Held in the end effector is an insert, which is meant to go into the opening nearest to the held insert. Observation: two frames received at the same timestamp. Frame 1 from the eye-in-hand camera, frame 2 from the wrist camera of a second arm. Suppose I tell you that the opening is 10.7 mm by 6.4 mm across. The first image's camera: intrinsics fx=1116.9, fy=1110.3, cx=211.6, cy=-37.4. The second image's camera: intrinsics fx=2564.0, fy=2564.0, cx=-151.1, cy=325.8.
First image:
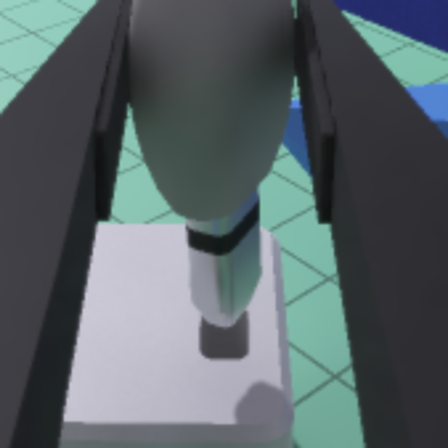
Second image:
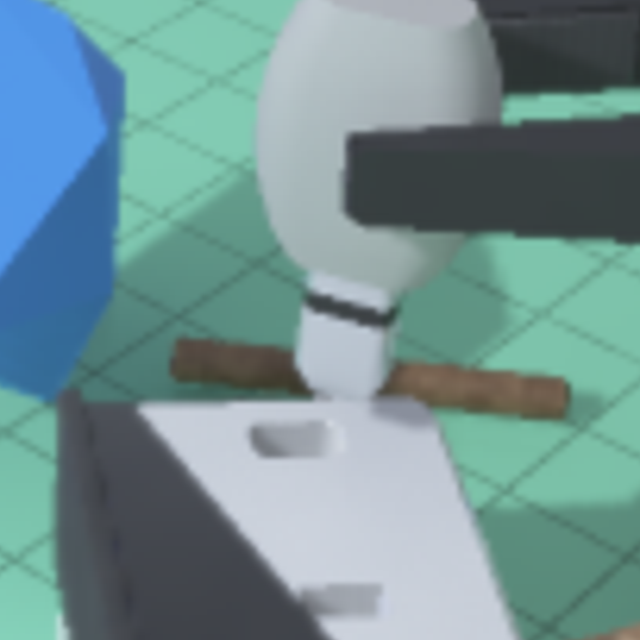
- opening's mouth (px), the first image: (224, 331)
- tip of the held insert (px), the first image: (228, 309)
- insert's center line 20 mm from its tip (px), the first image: (221, 173)
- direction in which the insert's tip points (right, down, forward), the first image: [0.05, 0.93, 0.36]
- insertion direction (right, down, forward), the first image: [-0.01, 0.93, 0.37]
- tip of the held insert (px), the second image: (339, 387)
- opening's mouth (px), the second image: (297, 438)
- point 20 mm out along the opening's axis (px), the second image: (314, 297)
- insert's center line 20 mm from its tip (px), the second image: (360, 247)
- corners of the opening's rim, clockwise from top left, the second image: (245, 423), (337, 419), (349, 454), (255, 458)
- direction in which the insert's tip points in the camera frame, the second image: [0.01, 0.77, 0.64]
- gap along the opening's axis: 7.0 mm
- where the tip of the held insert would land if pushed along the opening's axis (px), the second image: (333, 435)
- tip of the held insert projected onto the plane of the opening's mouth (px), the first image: (227, 353)

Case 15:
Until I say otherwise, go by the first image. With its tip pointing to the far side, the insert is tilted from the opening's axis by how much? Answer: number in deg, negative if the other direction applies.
0

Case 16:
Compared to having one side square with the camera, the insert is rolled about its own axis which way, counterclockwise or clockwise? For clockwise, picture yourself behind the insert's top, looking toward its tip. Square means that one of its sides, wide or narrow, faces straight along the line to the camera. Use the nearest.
clockwise

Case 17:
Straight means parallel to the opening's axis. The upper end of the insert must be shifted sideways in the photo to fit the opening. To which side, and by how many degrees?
Right, 3°

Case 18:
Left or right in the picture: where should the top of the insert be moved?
Right

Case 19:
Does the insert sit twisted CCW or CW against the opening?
It sits twisted 29° CW.

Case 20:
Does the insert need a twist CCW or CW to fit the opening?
It needs a 29° twist CCW.

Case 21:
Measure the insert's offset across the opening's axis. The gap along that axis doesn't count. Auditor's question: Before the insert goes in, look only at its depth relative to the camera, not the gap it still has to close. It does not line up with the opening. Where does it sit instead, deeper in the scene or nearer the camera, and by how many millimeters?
Nearer the camera, 4.3 mm

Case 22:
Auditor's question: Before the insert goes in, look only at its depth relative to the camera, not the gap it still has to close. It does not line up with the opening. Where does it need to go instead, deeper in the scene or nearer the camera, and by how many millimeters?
Deeper in the scene, 4.3 mm

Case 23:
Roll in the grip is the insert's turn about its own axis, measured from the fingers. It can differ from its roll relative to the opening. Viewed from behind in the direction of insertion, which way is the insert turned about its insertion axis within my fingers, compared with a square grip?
Clockwise

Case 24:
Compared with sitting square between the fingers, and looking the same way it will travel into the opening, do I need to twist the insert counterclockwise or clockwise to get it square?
counterclockwise

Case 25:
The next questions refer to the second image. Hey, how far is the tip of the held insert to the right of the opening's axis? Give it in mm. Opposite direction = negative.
4.0

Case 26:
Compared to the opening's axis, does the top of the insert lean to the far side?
no

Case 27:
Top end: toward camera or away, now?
toward
